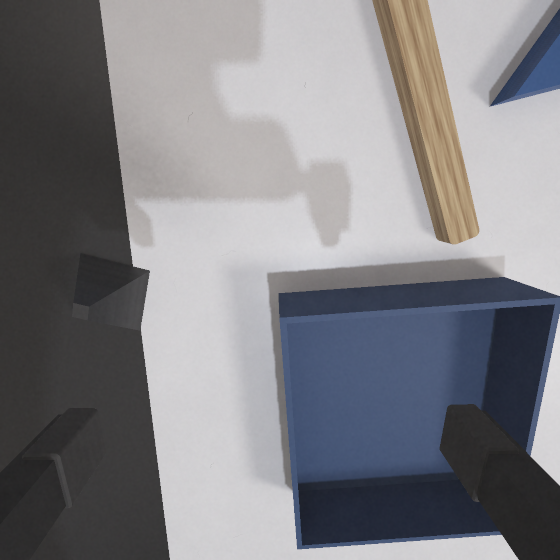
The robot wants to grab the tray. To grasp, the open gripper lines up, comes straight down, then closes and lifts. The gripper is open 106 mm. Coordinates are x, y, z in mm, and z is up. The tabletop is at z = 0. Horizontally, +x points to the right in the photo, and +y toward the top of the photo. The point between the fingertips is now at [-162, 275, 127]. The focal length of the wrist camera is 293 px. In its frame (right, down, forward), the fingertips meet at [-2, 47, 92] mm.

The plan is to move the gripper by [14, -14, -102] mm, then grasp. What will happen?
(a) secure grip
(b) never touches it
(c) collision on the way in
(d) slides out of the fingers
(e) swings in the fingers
a

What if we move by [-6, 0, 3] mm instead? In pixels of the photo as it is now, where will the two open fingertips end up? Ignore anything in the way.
[78, 439] and [429, 435]

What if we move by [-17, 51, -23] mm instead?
[64, 255] and [377, 255]

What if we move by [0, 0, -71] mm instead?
[176, 330] and [371, 330]

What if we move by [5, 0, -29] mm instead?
[154, 376] and [414, 374]

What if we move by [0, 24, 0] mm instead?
[89, 362] and [454, 359]

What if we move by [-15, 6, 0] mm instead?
[50, 415] and [397, 412]
